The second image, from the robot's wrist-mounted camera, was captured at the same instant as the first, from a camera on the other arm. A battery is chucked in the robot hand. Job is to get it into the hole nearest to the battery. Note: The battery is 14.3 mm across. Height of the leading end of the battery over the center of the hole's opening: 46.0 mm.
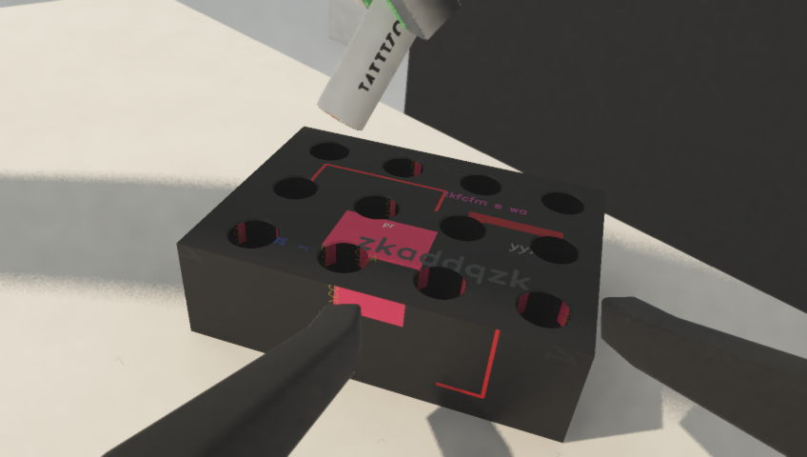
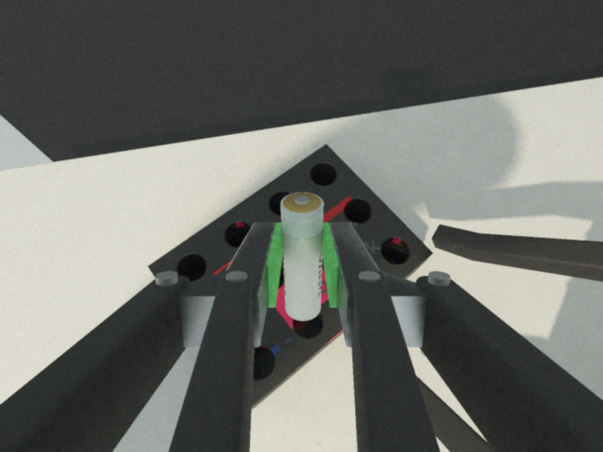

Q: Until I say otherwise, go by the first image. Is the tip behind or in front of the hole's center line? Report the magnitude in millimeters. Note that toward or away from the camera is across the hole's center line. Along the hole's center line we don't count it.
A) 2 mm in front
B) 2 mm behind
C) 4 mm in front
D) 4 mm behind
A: B
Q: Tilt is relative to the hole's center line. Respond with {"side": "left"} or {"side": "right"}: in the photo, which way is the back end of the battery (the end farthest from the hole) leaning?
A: {"side": "right"}
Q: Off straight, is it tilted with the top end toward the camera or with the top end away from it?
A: Top away
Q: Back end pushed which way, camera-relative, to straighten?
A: Toward the camera.
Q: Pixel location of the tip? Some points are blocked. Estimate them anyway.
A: (338, 118)
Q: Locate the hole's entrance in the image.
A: (343, 256)
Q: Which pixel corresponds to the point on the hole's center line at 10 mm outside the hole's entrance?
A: (344, 229)
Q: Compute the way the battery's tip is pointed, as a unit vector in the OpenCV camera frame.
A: [-0.51, 0.84, 0.21]
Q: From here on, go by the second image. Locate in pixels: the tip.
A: (303, 307)
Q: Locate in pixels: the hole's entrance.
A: (307, 322)
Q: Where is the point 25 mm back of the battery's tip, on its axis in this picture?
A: (302, 260)
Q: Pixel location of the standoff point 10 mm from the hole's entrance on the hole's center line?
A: (308, 318)
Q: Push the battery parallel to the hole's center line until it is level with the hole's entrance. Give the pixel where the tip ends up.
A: (303, 324)
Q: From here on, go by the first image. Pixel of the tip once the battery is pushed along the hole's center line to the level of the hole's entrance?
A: (336, 252)
